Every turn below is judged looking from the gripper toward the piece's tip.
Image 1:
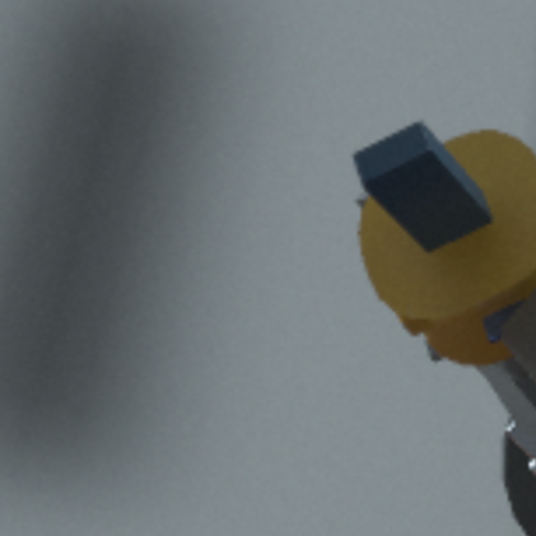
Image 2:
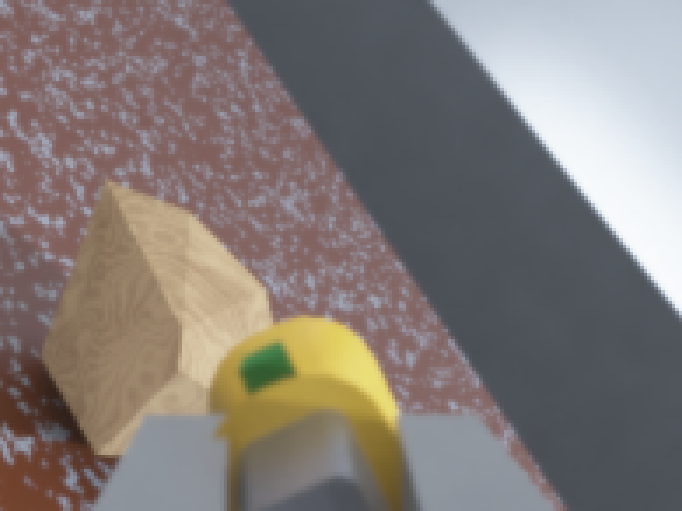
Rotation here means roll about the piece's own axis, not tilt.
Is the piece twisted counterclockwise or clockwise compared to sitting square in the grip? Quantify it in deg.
25 degrees counterclockwise

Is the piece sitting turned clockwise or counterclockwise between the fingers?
Counterclockwise

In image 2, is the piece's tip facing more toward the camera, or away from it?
Away
